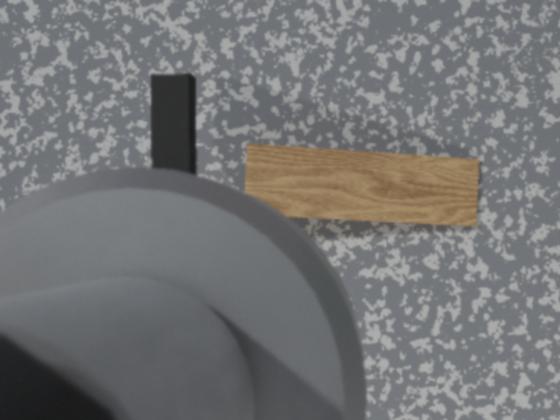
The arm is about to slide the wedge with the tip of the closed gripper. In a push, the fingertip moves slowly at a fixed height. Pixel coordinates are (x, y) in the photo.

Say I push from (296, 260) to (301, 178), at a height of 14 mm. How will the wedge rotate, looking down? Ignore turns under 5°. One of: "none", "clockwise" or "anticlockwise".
clockwise
